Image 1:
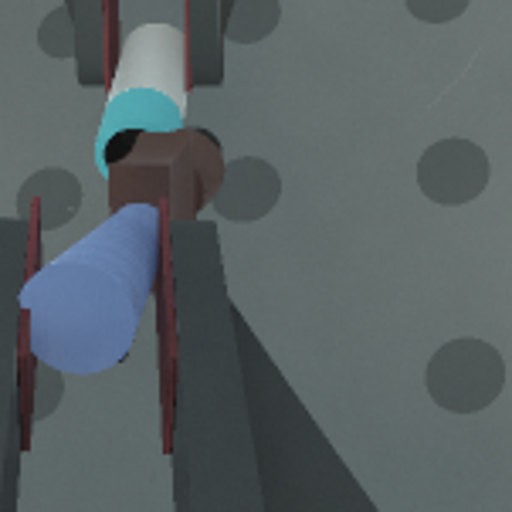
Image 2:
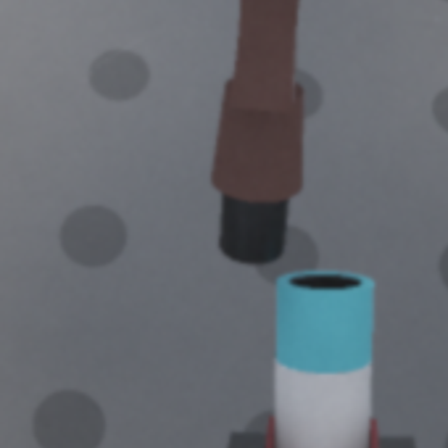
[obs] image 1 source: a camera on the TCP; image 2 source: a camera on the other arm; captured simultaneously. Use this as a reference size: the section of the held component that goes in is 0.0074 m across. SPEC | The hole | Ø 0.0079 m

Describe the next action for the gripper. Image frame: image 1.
Tilt the held component's back end 8° to the right and 17° away from the viewer, pivoting on its tip. Shift the held component 7.5 mm to the left and 4.4 mm away from the viewer. Then slide it straight in.
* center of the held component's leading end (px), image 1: [194, 153]
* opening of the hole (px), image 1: [135, 155]
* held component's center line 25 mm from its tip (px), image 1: [158, 204]
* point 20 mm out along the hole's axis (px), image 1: [116, 241]
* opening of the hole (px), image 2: [325, 281]
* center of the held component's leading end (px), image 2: [251, 249]
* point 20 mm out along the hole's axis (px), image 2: [328, 107]
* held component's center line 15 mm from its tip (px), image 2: [261, 123]
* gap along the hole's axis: 4.2 mm
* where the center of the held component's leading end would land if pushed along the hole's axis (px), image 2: [251, 285]
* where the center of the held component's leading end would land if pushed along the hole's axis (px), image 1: [196, 137]
